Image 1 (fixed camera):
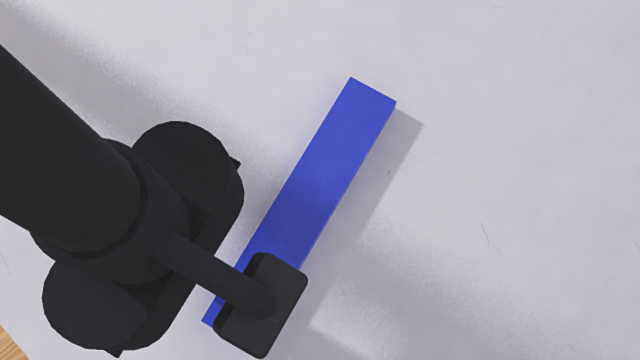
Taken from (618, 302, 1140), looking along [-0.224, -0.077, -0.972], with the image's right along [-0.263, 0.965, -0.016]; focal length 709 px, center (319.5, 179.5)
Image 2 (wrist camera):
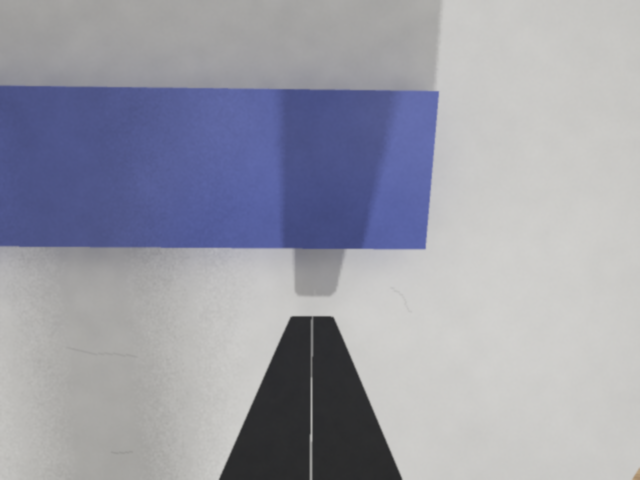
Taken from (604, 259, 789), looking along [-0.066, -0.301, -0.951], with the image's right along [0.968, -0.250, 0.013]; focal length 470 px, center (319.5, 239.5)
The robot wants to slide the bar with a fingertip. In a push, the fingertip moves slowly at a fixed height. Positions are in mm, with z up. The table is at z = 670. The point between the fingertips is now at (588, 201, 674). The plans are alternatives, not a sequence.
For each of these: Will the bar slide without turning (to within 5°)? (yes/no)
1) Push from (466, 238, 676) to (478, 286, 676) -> no
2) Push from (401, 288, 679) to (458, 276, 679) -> yes
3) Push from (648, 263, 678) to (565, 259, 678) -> no
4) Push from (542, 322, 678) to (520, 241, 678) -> no
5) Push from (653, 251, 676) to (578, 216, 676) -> no
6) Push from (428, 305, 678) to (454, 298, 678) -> yes
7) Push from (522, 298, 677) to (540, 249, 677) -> yes
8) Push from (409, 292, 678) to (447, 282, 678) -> yes
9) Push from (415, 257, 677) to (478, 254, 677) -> yes
